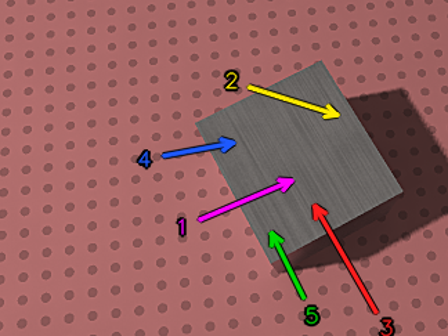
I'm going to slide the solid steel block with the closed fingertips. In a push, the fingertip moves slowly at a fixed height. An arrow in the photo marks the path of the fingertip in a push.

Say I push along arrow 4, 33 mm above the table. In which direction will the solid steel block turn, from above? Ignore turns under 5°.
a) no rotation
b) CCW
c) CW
c
